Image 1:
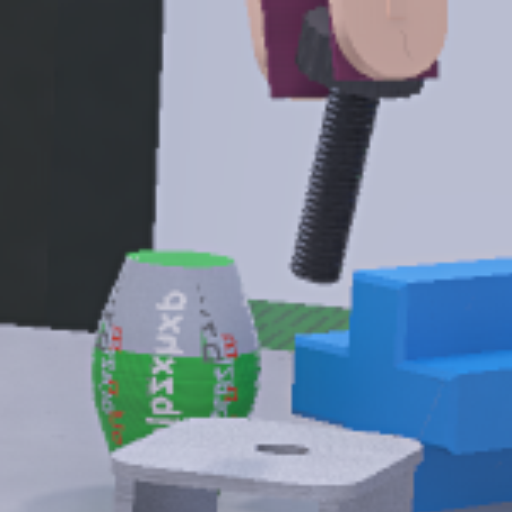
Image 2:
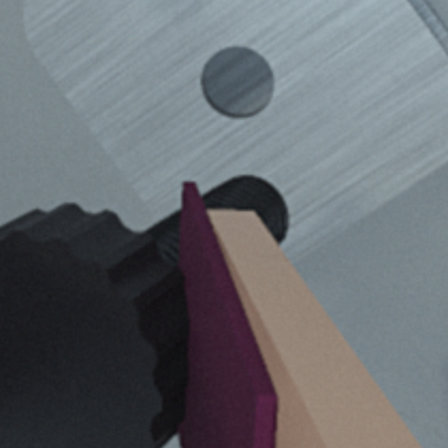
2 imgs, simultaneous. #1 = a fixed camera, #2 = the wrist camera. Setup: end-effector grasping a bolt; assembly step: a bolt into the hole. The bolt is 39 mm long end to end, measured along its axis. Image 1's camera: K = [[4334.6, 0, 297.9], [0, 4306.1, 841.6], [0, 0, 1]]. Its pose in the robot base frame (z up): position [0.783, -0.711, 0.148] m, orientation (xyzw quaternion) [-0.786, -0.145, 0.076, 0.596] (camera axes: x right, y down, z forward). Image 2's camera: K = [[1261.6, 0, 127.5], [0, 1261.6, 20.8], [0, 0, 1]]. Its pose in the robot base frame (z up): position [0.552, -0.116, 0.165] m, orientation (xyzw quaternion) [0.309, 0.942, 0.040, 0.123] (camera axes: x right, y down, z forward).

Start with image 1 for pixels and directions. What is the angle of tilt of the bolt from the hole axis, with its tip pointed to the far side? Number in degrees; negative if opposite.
13
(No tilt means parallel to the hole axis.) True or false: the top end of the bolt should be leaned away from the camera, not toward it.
True
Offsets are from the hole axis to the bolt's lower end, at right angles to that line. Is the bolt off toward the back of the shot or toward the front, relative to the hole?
Toward the back
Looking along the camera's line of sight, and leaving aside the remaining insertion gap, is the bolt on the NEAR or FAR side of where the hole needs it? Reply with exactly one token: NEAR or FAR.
FAR
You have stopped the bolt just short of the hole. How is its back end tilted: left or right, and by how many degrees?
Right, 9°
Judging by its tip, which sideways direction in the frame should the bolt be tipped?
Right
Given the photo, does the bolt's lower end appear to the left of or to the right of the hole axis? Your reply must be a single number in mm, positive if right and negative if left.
3.4
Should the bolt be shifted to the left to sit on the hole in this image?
Yes
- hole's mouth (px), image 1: (282, 449)
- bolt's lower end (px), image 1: (315, 274)
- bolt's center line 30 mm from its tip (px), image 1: (356, 87)
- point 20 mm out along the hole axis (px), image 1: (289, 317)
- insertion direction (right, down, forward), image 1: [-0.05, 0.96, 0.28]
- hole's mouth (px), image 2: (237, 82)
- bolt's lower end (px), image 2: (251, 213)
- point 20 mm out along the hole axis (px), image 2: (212, 122)
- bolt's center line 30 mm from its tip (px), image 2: (99, 322)
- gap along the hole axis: 25.4 mm
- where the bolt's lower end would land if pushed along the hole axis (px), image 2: (276, 147)
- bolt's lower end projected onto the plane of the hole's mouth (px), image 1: (305, 440)
